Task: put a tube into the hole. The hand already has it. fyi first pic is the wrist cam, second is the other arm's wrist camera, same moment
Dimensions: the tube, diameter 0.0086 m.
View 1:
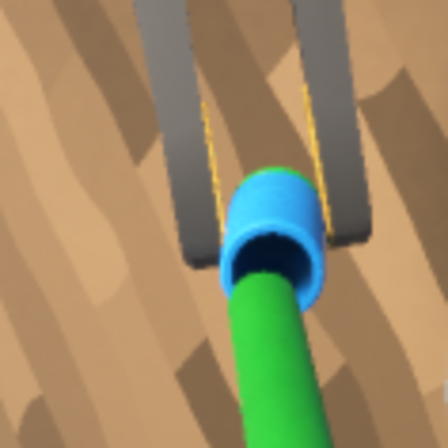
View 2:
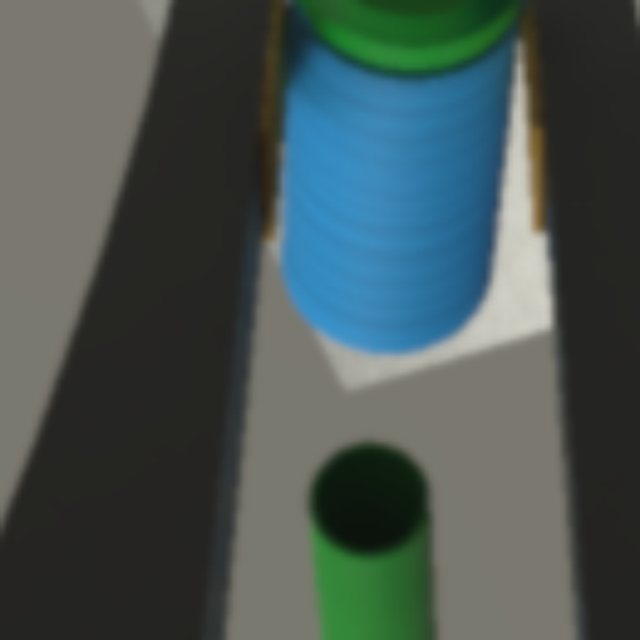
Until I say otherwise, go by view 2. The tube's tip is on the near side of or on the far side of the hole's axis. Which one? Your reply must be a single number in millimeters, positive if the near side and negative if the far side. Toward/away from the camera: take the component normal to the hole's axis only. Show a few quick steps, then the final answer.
View 2: tip at [369, 499], hole at [387, 261]
View 1: tip at [263, 307], hole at [272, 272]
Let g be the gap along the axis, d the offset away from view 2's camera, and s the offset to the right in view 2
s ≈ 0.0 mm
In view 2 it looks 16.0 mm out along the axis: 0.51 g - 0.86 d = 16.0
In view 1 it looks 4.2 mm out along the axis: 0.25 g + 0.93 d - 0.28 s = 4.2
Solving: g = 26.8 mm, d = -2.7 mm
Answer: 2.7
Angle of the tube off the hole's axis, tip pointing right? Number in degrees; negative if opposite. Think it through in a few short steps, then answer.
Tip at [369, 499]
10 mm back along its center line: [374, 564]
If it were straight, that would be at [364, 565]
The difference has a component of 9.6 px right
At about 14.0 px/mm, that's 9.6 / 14.0 = 0.7 mm
Its back end leans asin(0.7 / 10) = 4° that way, so its tip points left
Answer: -4
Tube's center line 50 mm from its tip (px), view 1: [287, 434]
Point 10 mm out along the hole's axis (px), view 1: [271, 292]
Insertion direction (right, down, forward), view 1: [0.02, -0.20, 0.98]
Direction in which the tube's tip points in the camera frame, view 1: [-0.05, -0.20, 0.98]
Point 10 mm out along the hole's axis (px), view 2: [381, 340]
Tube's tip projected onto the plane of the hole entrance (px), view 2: [384, 298]
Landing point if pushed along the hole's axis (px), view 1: [267, 253]
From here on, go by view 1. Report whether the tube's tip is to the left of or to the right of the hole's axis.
Left
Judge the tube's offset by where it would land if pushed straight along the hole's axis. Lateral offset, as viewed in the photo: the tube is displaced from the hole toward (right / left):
Left
